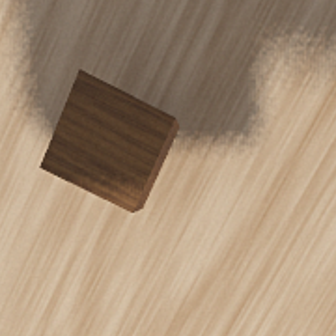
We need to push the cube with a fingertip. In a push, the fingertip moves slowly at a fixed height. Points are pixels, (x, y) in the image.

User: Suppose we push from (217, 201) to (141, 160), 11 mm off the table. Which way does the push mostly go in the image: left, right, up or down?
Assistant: left

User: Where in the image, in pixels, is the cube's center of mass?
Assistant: (114, 146)

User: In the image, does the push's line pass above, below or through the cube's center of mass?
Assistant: Through it

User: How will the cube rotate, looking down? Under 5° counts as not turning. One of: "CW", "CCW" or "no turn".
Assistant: no turn
